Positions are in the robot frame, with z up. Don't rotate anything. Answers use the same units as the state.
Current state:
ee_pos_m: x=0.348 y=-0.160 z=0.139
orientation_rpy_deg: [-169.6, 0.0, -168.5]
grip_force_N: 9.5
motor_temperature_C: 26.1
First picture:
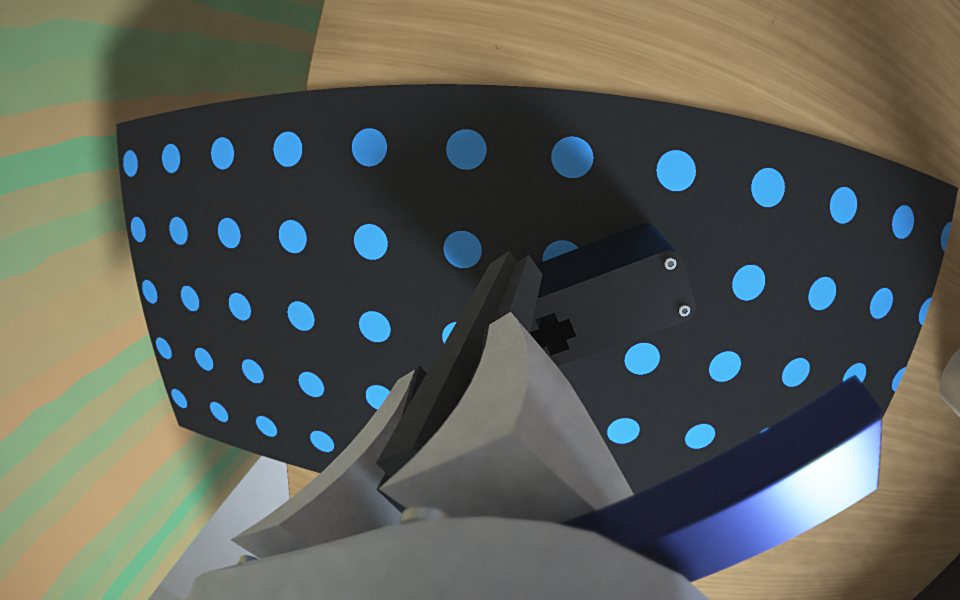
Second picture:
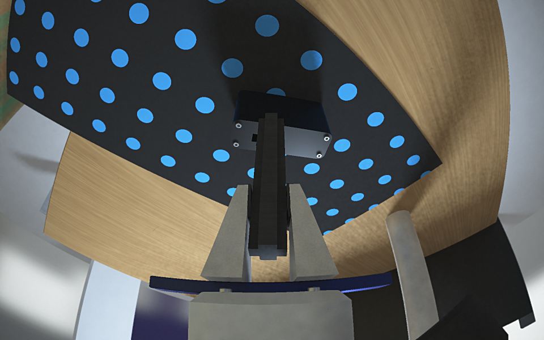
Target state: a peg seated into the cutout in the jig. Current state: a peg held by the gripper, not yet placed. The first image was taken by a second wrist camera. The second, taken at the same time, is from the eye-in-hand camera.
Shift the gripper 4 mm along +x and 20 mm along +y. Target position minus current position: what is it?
x=0.004 y=0.020 z=0.000
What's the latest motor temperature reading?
26.1 C
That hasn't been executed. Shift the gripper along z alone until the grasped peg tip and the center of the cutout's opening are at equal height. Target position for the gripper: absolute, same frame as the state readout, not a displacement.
x=0.348 y=-0.160 z=0.115
